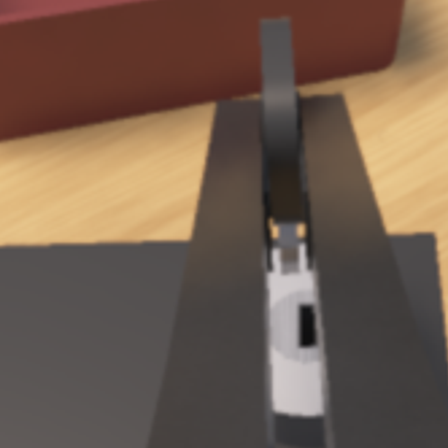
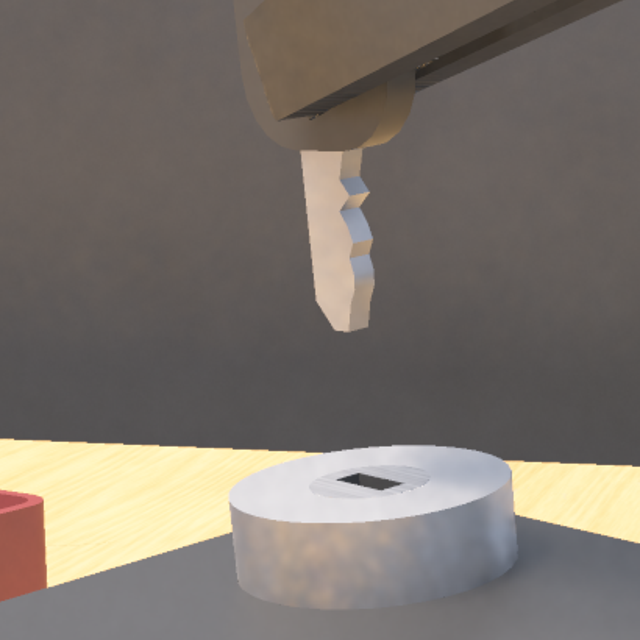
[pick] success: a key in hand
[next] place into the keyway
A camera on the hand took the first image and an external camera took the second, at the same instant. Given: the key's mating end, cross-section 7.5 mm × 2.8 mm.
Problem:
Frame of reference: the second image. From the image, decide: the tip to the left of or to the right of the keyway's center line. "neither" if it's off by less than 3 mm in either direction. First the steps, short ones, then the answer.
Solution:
Tip at (351, 328), keyway at (369, 481)
Gap along the axis ≈ 17.9 mm
Pushed straight in, it lands at (366, 489)
Its miss has a component of 4.0 px left
Scale that way ≈ 9.11 px/mm
Offset = 4.0 / 9.11 = 0.4 mm
=> neither
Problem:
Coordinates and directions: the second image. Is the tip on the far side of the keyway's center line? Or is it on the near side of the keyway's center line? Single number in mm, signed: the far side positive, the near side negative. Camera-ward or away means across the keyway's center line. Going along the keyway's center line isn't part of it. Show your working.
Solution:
The second image: tip at (351, 328), keyway at (369, 481)
The first image: tip at (290, 268), keyway at (309, 325)
Let g be the gap along the axis, d the offset away from the second image's camera, and s the offset to the right in the second image
s ≈ -0.4 mm
In the second image it looks 16.4 mm out along the axis: 0.97 g + 0.26 d = 16.4
In the first image it looks -2.3 mm across the axis (right is positive): 0.63 d + 0.78 s = -2.3
Solving: g = 17.8 mm, d = -3.2 mm
=> -3.2
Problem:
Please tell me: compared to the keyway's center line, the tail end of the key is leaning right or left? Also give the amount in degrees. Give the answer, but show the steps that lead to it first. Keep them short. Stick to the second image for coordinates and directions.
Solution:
Tip at (351, 328)
20 mm back along its center line: (332, 139)
If it were straight, that would be at (333, 139)
The difference has a component of 1.5 px left
At about 9.64 px/mm, that's 1.5 / 9.64 = 0.2 mm
Its tail end leans asin(0.2 / 20) = 1° that way, so its tip points right
=> Left, 1 degree
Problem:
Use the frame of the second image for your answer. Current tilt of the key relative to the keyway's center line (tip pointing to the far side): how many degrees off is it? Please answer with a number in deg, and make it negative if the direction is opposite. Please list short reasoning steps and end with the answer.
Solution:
Tip at (351, 328)
20 mm back along its center line: (332, 139)
If it were straight, that would be at (333, 139)
The difference has a component of 0.1 px to the far side
At about 0.94 px/mm, that's 0.1 / 0.94 = 0.1 mm
Its tail end leans asin(0.1 / 20) = 0° that way
=> 0
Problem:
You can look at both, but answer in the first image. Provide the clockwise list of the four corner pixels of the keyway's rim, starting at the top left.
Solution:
(297, 303), (319, 303), (320, 347), (298, 347)
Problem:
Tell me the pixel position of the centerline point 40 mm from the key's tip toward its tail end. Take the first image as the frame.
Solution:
(278, 70)
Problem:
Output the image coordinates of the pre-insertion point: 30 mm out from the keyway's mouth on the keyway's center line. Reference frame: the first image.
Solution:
(303, 202)
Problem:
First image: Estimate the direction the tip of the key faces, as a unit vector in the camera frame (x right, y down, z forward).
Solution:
[0.05, 0.70, 0.71]
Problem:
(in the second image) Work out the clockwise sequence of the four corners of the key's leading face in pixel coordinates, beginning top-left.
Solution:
(334, 330), (354, 325), (368, 326), (348, 331)
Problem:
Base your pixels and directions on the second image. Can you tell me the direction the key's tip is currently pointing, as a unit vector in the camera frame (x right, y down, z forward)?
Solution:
[0.10, 0.96, 0.28]
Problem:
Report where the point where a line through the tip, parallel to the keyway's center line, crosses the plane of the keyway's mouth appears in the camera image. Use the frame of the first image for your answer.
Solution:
(294, 337)
